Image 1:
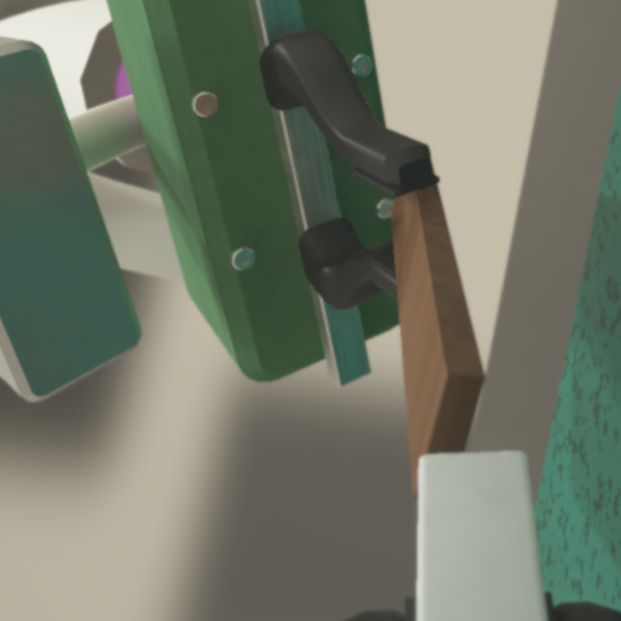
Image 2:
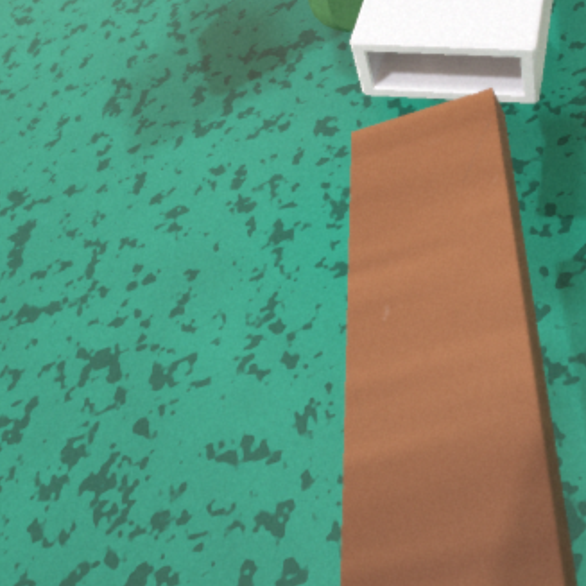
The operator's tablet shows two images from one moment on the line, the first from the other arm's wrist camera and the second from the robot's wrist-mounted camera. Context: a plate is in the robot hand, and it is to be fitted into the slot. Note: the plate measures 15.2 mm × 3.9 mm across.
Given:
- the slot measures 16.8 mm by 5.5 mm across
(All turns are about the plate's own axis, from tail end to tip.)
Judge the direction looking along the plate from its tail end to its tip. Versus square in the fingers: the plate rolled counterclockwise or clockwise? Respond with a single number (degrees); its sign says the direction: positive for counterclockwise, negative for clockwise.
21
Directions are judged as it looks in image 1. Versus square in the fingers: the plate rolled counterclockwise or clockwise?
clockwise
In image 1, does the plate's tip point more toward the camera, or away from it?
toward
